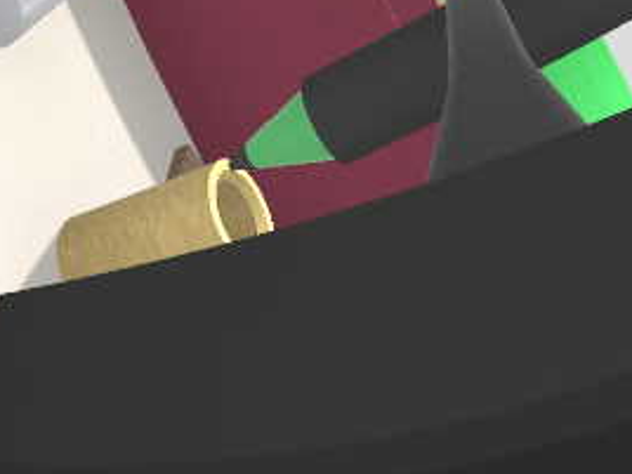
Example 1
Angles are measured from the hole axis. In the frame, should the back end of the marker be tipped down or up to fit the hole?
down
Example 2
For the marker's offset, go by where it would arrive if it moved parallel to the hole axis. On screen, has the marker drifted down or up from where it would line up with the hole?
Up
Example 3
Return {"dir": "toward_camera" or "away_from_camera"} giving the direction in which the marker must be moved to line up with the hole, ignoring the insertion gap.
{"dir": "away_from_camera"}
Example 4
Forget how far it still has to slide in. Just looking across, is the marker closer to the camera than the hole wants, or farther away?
closer
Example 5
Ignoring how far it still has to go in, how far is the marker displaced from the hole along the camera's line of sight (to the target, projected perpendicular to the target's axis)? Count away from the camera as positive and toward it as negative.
-20.9 mm
